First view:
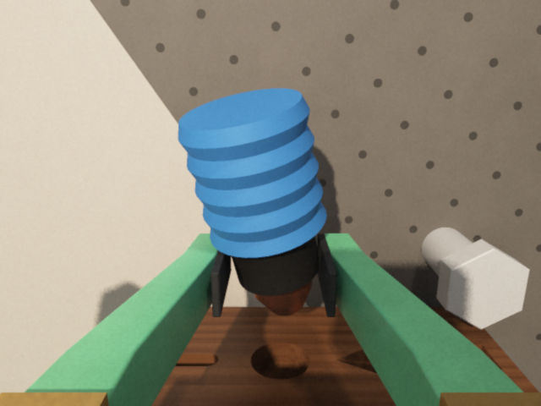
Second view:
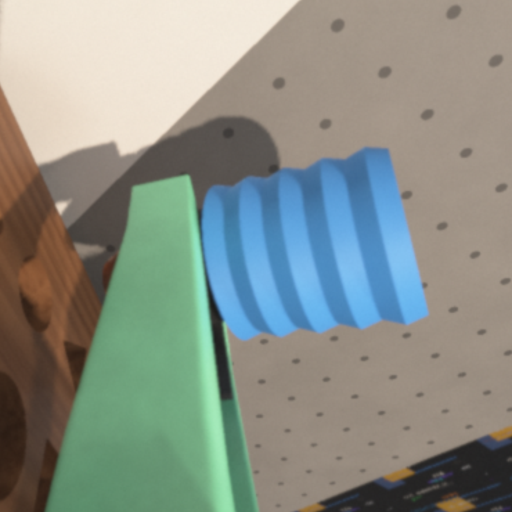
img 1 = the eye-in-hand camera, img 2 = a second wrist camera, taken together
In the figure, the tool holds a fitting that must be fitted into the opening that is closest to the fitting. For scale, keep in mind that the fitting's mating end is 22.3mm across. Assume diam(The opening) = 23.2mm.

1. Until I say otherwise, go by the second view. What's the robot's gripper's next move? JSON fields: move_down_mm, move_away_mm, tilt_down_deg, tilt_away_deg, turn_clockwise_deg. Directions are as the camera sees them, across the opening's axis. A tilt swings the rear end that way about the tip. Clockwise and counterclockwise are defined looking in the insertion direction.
{"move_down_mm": -0.6, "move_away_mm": -3.0, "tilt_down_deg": 0, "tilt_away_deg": 17, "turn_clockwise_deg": 0}
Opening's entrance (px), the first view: [280, 359]
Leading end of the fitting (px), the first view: [287, 303]
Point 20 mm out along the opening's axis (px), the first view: [280, 314]
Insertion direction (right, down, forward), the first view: [0.00, 0.96, 0.28]
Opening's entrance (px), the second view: [36, 293]
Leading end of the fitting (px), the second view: [114, 281]
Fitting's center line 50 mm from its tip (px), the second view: [286, 251]
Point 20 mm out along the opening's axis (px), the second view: [100, 282]
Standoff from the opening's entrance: 23.5 mm
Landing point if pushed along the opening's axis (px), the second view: [41, 294]
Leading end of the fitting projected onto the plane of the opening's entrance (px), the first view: [286, 356]
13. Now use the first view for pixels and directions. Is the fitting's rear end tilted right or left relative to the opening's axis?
Left
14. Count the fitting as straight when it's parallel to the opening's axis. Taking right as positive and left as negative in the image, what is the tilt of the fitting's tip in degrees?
11°
